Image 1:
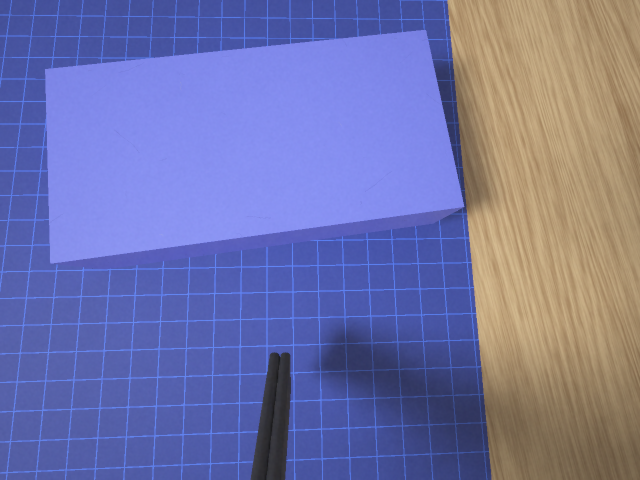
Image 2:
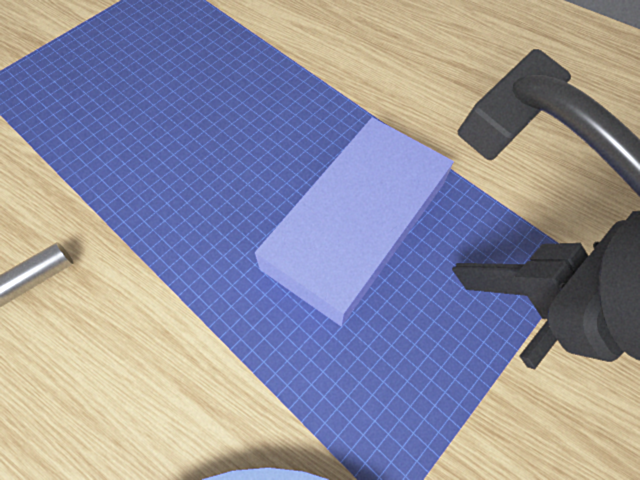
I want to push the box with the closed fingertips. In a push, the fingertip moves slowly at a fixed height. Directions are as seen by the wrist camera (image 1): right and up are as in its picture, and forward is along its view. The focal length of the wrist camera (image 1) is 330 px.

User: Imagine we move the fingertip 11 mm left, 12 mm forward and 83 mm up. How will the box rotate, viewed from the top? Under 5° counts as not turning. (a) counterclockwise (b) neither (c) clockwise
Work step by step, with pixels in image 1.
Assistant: The push goes from [280, 372] to [259, 167].
In image 1, it goes mostly up.
The center of mass is at [258, 154]. Projected to the push's height, it's at [256, 148].
The push's line passes through the center of mass.
Pushing up, through the center of mass, slides it with almost no turn.
Answer: b
